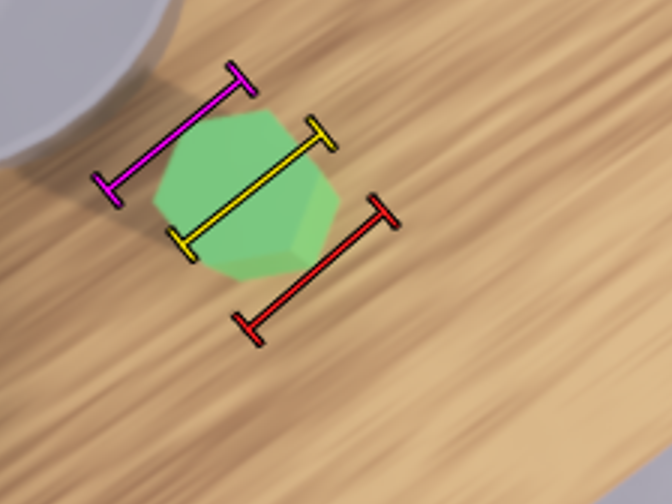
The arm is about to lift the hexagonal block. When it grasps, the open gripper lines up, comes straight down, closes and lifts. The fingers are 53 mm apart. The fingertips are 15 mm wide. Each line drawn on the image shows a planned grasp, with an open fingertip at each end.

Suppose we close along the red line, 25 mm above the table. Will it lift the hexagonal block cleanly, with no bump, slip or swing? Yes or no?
No
